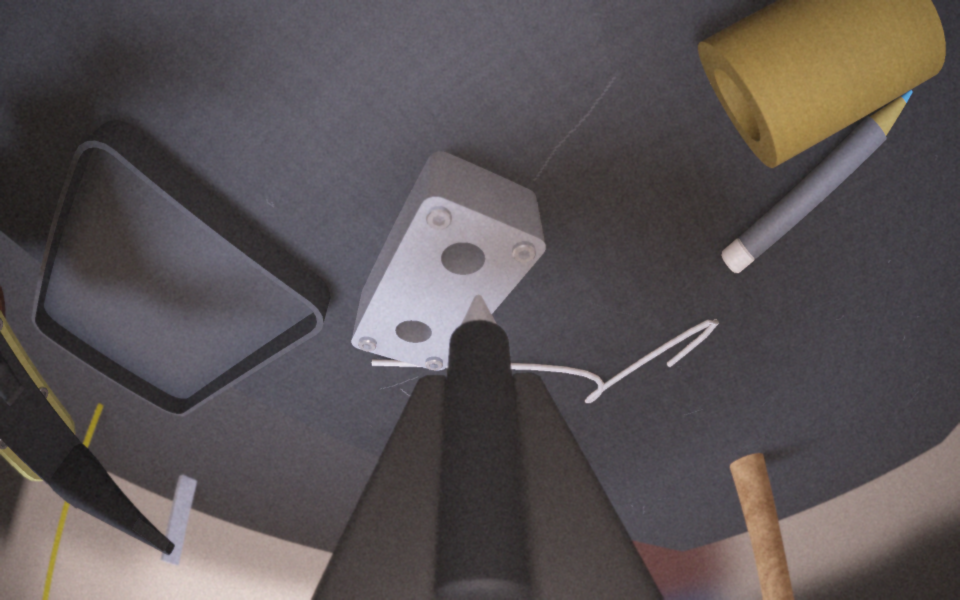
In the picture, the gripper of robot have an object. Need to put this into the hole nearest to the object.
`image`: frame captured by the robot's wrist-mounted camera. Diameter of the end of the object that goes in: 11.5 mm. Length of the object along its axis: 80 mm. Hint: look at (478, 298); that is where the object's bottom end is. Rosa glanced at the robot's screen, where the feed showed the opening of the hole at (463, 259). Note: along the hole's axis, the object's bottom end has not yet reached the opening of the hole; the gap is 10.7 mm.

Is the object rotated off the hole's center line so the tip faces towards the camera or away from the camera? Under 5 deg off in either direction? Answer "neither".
away
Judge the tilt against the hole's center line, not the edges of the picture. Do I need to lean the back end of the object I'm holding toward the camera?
No.
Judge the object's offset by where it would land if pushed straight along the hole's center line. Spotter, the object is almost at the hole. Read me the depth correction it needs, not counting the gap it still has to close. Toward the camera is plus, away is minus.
+4.4 mm
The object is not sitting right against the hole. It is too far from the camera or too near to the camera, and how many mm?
Too far from the camera, by 4.4 mm.
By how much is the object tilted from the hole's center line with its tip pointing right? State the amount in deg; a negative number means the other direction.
0
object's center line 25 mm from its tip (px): (479, 357)
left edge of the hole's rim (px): (440, 259)
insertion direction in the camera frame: [-0.02, -0.74, 0.67]
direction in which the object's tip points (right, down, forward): [-0.01, -0.53, 0.85]
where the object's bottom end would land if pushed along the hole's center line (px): (477, 270)
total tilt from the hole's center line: 16 deg
